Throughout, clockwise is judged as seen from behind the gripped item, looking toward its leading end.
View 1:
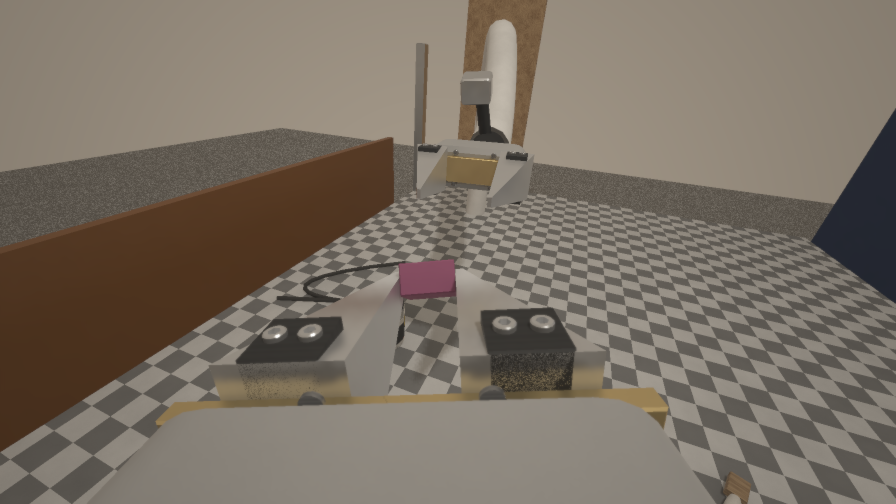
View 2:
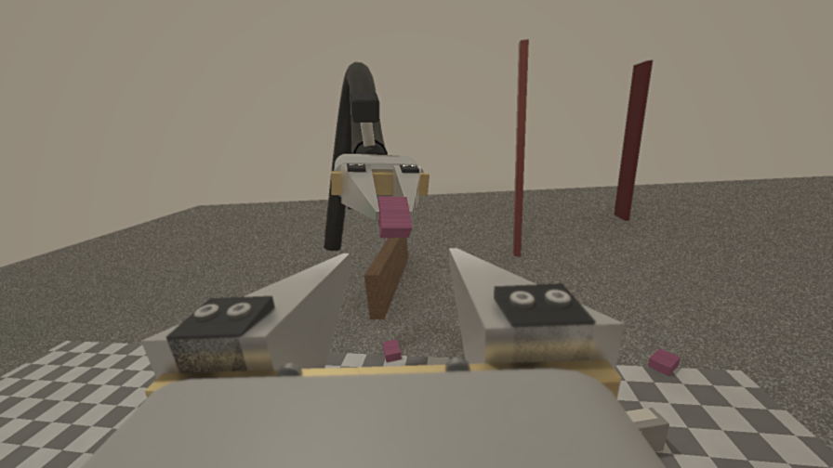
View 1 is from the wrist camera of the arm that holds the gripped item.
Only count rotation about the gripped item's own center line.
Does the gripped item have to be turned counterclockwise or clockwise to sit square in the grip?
clockwise
